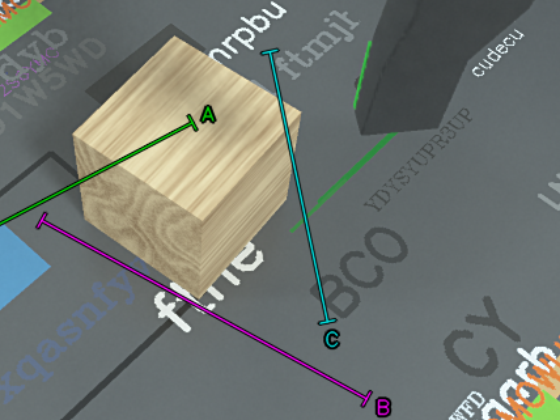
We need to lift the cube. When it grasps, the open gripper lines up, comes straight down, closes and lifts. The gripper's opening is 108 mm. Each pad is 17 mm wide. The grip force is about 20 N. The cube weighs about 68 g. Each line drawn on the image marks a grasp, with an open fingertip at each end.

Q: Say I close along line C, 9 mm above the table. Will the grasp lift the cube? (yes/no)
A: no
